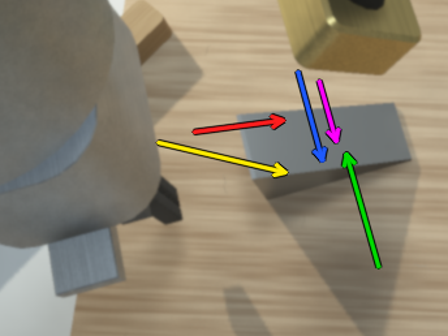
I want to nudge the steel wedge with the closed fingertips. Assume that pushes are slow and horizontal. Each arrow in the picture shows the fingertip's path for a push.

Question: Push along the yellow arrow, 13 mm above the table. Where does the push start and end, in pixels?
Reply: From (158, 142) to (285, 172)

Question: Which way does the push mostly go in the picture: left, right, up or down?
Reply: right

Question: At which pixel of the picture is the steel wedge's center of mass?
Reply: (308, 148)

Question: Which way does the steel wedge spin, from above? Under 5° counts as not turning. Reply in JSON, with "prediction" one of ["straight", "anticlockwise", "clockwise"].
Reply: {"prediction": "anticlockwise"}
